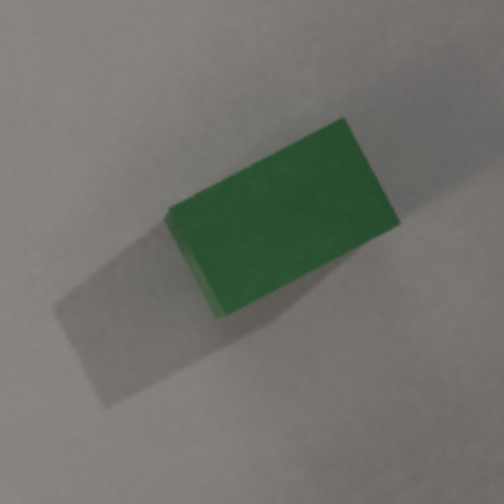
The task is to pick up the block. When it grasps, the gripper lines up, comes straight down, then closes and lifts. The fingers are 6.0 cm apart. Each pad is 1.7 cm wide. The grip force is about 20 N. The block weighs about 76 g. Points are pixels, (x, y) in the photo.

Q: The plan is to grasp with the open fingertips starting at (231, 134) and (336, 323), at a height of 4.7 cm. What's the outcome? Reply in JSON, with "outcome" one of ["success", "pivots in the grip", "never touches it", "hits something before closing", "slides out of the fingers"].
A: {"outcome": "never touches it"}
